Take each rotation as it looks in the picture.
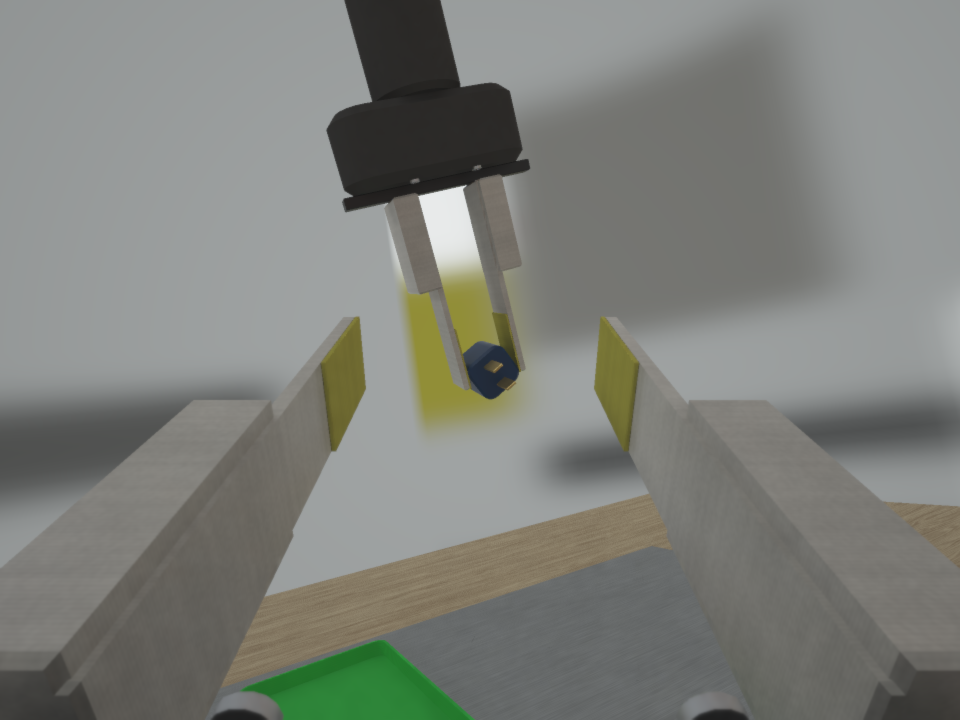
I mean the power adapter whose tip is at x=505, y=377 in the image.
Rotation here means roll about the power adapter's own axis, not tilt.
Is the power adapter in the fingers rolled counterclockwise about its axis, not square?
yes
